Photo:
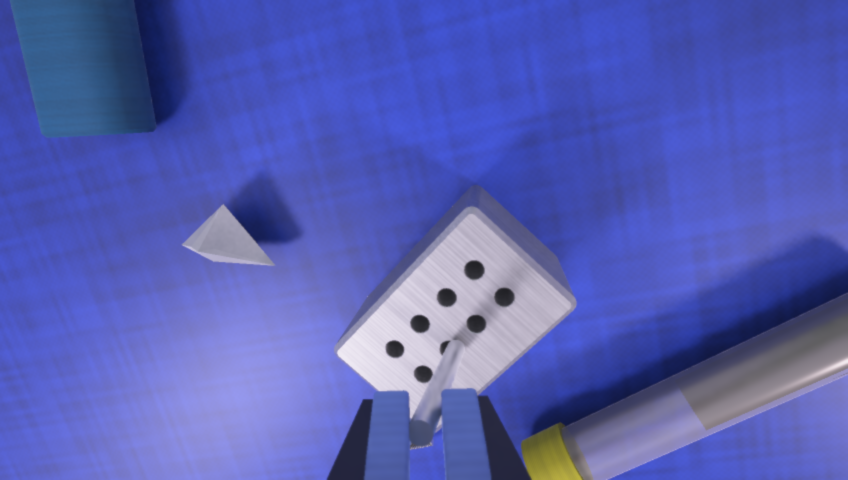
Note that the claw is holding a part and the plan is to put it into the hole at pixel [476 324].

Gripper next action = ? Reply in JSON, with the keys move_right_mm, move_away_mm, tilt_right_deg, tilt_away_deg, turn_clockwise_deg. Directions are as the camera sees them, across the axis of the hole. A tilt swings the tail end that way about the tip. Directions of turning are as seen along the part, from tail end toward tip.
{"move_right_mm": 4.3, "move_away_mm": -6.6, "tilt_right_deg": 5, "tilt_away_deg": 9, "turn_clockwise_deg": 0}
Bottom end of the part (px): (456, 348)
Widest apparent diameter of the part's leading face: 18 px
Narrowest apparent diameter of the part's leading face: 17 px
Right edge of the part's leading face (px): (464, 350)
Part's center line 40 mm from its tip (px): (425, 420)
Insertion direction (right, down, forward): [0.13, -0.25, 0.96]
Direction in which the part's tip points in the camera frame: [0.20, -0.10, 0.98]
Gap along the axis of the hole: 0.2 cm
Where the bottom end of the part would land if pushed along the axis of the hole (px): (456, 345)
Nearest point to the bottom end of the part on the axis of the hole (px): (475, 327)
